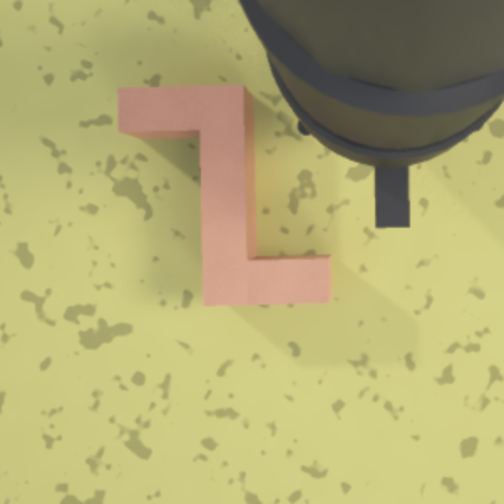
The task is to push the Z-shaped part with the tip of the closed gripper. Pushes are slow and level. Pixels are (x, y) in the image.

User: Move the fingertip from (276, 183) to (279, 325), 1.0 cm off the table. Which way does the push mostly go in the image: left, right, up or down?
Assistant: down

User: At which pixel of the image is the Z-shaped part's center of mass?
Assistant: (229, 196)

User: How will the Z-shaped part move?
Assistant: It slides, and turns clockwise by about 15° (seen from above).
